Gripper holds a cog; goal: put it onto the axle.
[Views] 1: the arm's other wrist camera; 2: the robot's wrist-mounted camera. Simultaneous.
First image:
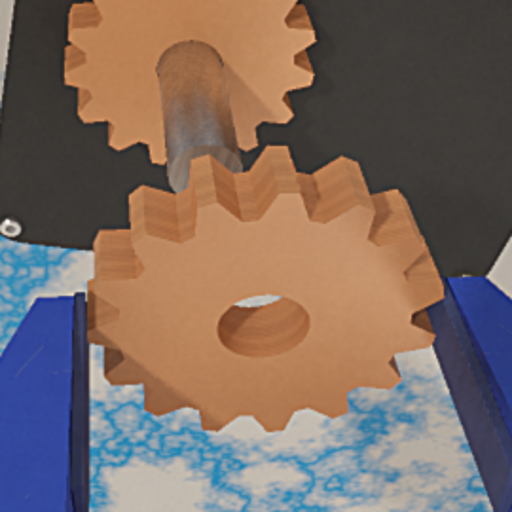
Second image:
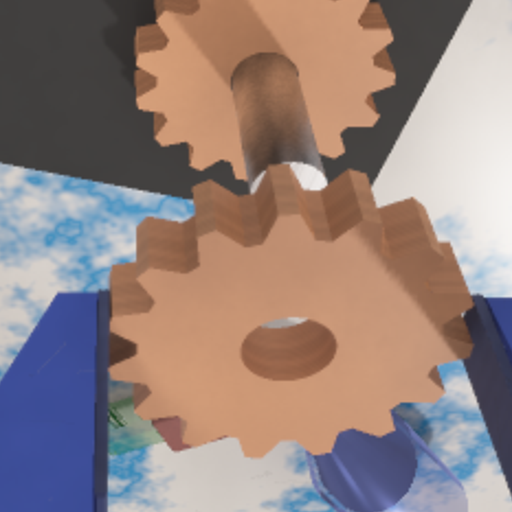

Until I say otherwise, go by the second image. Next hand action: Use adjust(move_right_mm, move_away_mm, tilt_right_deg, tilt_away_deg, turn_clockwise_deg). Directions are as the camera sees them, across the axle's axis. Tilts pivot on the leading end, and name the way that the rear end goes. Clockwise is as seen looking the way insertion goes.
adjust(4.2, 1.5, 0, 0, 0)
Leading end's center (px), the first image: (253, 276)
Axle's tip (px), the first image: (205, 174)
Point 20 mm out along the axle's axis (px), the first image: (219, 267)
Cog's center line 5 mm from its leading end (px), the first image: (259, 304)
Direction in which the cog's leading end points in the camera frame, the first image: [0.00, -0.60, 0.80]
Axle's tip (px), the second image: (288, 192)
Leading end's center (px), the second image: (279, 297)
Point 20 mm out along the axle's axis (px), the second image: (310, 290)
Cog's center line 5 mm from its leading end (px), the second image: (284, 326)
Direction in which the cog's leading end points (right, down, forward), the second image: [0.00, -0.60, 0.80]
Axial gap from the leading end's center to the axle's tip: 21.7 mm
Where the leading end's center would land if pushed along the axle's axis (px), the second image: (259, 190)
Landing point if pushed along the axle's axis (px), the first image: (234, 174)

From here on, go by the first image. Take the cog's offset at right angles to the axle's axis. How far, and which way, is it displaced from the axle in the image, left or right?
4.3 mm right

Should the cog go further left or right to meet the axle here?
left
